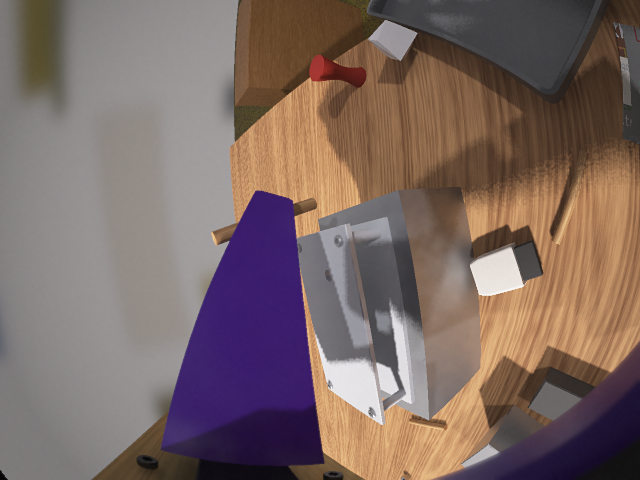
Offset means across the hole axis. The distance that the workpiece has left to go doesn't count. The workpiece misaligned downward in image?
No
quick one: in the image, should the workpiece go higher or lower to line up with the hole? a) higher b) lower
b
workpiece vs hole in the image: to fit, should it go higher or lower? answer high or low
low
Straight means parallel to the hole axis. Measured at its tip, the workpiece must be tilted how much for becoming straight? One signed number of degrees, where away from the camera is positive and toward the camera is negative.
-5°
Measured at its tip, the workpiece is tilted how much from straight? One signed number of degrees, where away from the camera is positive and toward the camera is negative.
+5°
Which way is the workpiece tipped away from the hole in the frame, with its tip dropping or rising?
rising
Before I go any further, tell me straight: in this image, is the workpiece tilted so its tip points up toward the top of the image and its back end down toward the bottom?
Yes
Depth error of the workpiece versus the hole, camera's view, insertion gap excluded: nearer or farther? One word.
nearer
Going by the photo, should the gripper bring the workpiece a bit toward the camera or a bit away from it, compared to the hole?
A bit away from the camera, 6.5 mm.
